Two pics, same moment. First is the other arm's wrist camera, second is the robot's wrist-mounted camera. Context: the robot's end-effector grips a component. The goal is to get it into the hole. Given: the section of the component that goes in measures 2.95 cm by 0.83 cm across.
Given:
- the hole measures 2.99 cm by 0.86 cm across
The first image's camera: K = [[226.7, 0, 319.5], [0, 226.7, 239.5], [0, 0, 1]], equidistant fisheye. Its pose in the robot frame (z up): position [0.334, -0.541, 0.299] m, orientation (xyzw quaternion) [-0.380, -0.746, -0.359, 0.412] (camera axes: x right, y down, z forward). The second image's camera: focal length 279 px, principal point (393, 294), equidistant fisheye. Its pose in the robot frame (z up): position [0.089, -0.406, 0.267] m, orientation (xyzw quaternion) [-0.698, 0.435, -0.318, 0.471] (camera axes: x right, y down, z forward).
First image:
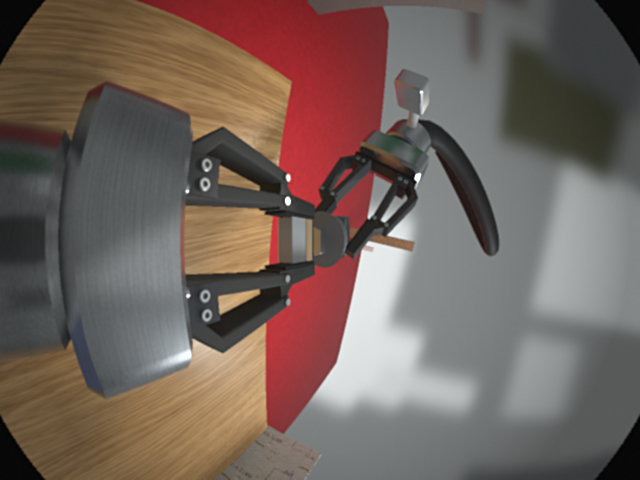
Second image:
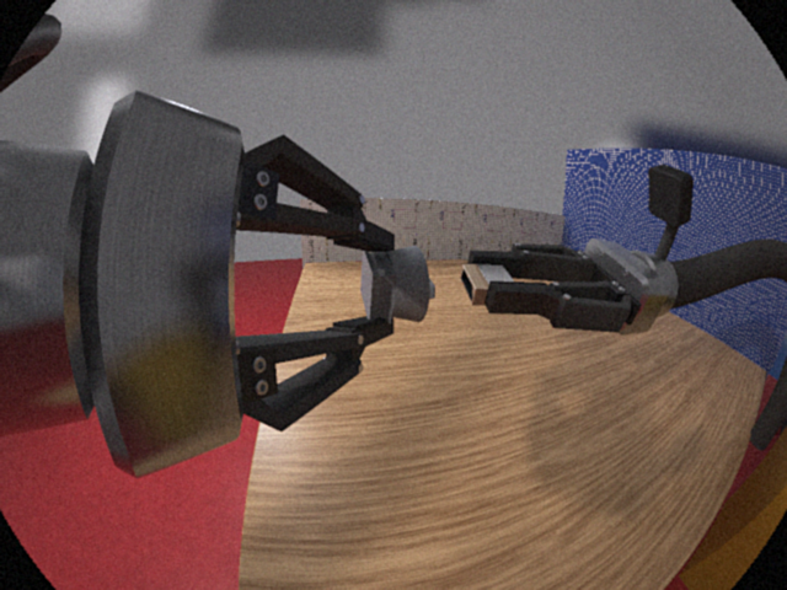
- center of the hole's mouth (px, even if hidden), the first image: (305, 240)
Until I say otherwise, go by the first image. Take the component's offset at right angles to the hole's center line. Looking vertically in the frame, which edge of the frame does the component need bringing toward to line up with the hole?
The top edge
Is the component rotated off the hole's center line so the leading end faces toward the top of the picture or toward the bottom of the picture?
down
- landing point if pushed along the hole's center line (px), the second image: (466, 283)
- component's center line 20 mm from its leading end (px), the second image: (400, 283)
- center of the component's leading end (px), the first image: (317, 241)
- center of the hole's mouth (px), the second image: (467, 283)
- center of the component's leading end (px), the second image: (428, 283)
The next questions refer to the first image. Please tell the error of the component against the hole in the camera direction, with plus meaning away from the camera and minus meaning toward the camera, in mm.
+1.5 mm
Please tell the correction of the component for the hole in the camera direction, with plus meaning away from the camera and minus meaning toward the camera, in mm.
-1.5 mm
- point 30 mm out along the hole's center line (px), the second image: (424, 282)
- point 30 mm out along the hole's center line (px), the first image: (319, 240)
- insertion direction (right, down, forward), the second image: [1.00, 0.01, 0.06]
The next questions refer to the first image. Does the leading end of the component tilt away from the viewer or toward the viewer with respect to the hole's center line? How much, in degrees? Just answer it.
away, 5°
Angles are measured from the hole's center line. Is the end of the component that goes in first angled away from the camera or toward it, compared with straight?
away
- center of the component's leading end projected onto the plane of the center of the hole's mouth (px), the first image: (304, 242)
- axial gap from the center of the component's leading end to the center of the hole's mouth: 26.6 mm
